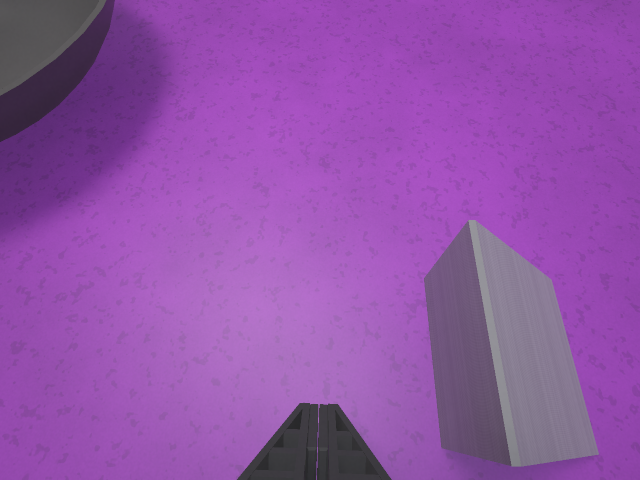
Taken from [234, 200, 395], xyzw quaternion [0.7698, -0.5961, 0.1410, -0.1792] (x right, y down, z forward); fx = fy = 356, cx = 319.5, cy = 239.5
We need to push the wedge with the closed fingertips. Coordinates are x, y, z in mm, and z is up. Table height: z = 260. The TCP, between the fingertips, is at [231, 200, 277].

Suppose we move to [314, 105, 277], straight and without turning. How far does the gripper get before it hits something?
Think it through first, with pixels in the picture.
Path of the gripper's tip: [318, 427] to [628, 251]
Height above the table: 17 mm to 17 mm
After 28 mm, a finger hits the wedge at [511, 466].
Answer: About 28 mm

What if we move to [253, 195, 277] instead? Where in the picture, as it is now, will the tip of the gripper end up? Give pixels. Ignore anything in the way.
[348, 357]

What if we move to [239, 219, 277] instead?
[265, 382]
